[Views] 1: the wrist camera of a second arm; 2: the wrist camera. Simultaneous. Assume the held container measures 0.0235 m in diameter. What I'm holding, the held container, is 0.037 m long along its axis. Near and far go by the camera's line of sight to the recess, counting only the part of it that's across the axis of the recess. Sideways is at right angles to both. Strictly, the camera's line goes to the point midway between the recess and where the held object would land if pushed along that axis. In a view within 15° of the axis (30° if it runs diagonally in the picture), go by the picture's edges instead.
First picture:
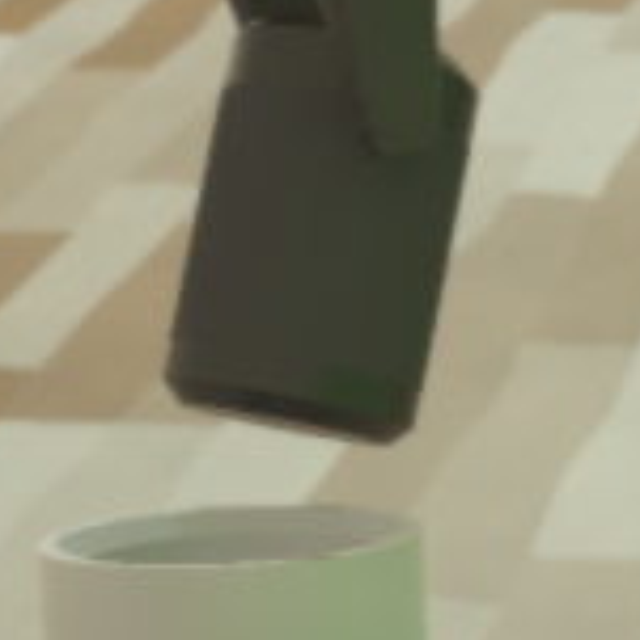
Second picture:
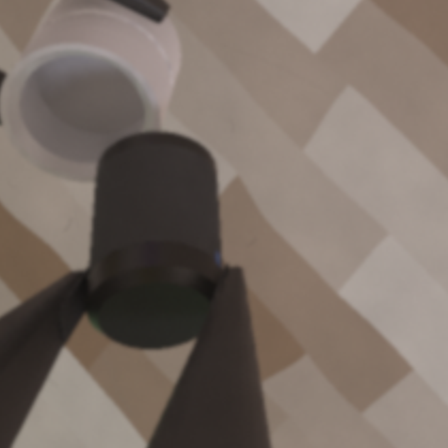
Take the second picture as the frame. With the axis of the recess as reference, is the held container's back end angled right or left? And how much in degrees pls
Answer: right, 12 deg

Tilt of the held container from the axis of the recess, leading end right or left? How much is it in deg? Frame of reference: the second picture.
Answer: left, 12 deg

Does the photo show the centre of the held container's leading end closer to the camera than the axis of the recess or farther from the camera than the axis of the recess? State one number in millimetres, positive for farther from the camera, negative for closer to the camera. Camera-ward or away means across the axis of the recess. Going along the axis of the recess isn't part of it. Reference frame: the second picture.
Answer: 1.1

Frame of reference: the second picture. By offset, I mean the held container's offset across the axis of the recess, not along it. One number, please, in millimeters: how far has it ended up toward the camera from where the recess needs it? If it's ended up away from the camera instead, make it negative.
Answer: -1.1 mm

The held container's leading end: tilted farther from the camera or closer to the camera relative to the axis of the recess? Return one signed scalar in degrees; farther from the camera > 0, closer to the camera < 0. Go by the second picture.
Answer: -12

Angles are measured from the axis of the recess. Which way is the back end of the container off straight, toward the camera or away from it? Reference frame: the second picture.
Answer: Away from the camera, by 12°.
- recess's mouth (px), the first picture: (234, 533)
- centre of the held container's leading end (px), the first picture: (285, 425)
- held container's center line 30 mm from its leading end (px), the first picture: (348, 118)
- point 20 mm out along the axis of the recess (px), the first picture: (222, 299)
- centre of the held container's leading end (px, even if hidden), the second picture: (157, 166)
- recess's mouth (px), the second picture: (80, 115)
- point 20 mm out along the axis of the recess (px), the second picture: (57, 165)
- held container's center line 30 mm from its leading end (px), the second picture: (156, 286)
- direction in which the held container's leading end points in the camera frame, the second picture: [-0.18, -0.68, 0.71]
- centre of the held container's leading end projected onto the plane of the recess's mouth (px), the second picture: (162, 148)
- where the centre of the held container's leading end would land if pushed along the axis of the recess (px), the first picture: (289, 502)

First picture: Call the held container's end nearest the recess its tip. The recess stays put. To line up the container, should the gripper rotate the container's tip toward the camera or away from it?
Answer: Rotate the tip 9° away from the camera.

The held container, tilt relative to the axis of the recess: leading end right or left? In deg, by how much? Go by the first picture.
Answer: left, 14 deg

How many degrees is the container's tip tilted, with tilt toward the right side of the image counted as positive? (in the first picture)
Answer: -14°
